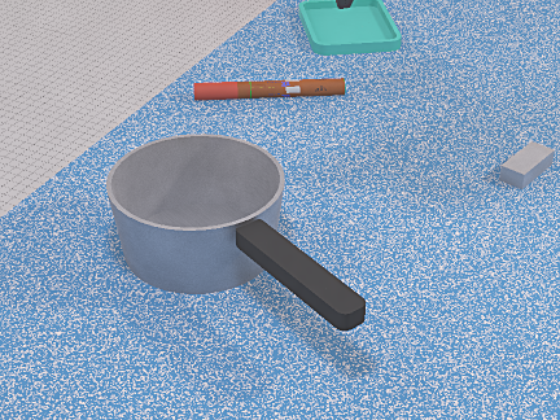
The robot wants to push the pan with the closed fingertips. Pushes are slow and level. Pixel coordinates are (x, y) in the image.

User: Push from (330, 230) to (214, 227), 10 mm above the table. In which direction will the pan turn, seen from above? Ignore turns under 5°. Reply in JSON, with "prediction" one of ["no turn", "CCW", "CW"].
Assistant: {"prediction": "CCW"}
